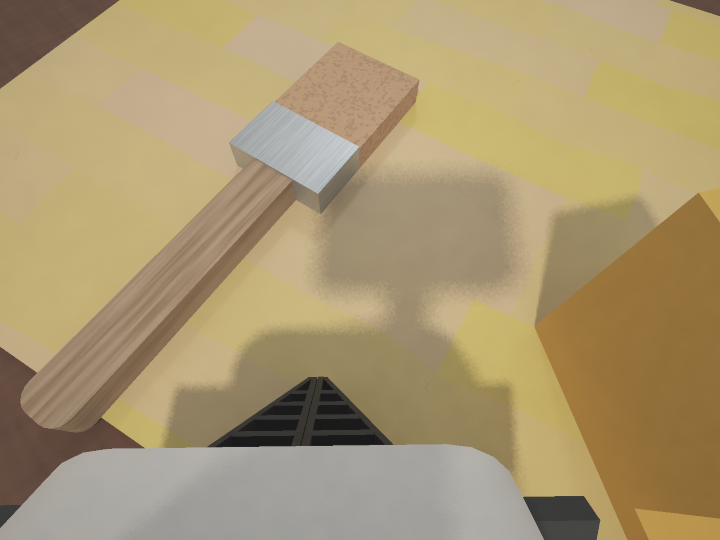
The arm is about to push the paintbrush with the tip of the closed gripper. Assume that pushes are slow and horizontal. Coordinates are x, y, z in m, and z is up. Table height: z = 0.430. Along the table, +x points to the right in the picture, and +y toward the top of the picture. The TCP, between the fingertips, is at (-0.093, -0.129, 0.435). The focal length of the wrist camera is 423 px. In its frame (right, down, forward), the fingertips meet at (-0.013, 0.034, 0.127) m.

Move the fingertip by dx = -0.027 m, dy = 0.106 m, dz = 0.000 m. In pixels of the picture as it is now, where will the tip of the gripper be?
(264, 120)

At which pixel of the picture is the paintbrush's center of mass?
(273, 180)

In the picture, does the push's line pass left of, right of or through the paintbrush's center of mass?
Through it

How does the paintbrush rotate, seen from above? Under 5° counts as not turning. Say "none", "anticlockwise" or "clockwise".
none

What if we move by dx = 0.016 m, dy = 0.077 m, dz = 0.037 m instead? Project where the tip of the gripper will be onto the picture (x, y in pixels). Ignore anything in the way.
(374, 101)

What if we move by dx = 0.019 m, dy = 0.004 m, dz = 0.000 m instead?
(381, 370)
